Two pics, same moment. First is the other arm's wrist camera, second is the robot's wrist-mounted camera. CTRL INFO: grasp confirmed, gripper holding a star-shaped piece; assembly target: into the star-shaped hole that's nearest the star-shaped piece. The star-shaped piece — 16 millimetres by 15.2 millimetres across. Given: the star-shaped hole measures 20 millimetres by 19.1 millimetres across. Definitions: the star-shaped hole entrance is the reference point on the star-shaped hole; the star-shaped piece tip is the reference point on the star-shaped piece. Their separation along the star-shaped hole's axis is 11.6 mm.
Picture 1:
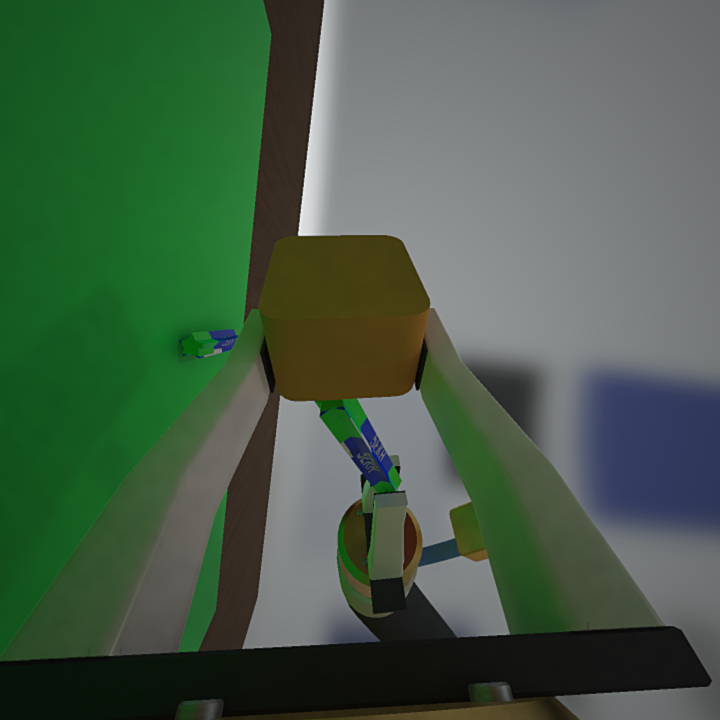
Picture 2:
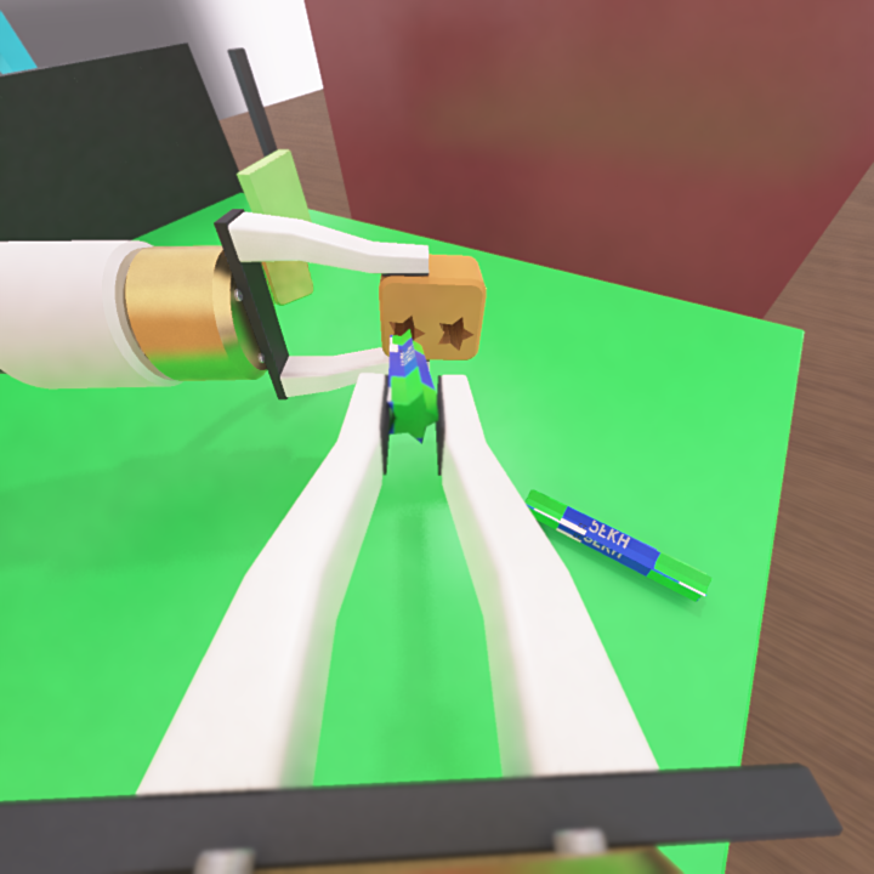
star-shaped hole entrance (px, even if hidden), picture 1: [330, 375]
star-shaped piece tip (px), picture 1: [331, 397]
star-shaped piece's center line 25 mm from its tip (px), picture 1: [352, 430]
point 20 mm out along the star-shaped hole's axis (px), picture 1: [332, 410]
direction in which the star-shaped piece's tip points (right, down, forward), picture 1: [-0.30, -0.64, -0.70]
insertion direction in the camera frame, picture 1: [0.02, -0.73, -0.68]
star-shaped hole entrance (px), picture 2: [405, 333]
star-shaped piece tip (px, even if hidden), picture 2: [404, 345]
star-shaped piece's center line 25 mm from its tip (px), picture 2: [405, 356]
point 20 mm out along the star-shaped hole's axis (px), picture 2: [404, 353]
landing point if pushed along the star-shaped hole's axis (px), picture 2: [405, 333]
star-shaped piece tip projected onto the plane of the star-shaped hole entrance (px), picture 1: [329, 376]
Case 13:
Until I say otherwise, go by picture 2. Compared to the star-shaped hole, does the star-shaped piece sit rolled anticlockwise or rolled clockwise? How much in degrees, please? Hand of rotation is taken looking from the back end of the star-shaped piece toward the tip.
0°
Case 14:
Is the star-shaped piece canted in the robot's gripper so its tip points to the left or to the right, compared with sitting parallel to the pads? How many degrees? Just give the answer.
3° left
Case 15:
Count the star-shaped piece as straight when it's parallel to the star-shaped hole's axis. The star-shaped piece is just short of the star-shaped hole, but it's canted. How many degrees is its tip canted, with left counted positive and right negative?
+2°
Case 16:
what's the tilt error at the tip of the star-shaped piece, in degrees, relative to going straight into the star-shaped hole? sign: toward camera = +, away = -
-19°
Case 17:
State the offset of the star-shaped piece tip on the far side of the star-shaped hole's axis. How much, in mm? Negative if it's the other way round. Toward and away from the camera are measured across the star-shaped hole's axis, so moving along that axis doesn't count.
0.3
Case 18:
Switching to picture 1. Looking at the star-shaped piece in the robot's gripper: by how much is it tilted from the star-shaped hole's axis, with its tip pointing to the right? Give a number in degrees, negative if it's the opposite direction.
-19
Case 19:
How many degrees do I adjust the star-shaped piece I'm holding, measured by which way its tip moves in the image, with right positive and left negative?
19°
